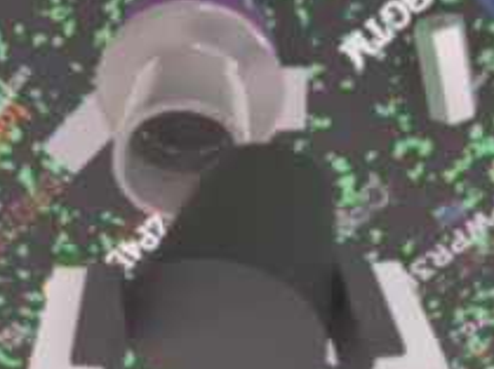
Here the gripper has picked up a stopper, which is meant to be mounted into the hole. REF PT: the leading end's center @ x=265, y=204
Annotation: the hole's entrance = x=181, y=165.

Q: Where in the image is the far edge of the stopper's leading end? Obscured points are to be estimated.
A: x=262, y=259

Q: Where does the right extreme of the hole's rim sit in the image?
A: x=241, y=165

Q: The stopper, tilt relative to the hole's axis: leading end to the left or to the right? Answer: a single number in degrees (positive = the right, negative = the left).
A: 13

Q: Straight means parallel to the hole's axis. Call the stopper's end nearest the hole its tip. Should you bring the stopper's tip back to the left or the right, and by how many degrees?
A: The left, 13°

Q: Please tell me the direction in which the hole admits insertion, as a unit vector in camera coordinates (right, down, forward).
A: [0.03, -0.40, 0.91]

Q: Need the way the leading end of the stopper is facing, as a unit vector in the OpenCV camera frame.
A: [0.26, -0.40, 0.88]

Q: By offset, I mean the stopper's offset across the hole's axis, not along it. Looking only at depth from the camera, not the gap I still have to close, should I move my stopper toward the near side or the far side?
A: Toward the far side.

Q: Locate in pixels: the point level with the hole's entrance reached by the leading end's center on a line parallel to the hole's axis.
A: x=257, y=134

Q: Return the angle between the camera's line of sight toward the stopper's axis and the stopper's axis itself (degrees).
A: 35

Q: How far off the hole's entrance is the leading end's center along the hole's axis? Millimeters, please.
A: 31.8 mm

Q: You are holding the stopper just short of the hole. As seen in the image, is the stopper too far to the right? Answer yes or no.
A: Yes

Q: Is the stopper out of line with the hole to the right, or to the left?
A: right

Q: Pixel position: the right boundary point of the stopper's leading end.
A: x=335, y=213

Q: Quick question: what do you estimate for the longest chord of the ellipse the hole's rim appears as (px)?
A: 121

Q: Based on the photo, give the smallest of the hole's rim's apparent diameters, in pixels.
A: 104

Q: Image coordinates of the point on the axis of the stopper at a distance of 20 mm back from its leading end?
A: x=246, y=265
